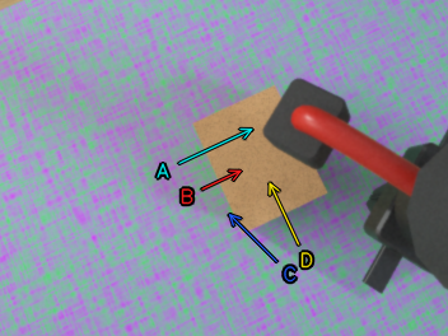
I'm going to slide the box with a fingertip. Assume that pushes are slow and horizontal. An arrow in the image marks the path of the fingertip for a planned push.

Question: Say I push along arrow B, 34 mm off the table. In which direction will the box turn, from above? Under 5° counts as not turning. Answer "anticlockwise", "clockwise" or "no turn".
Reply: no turn
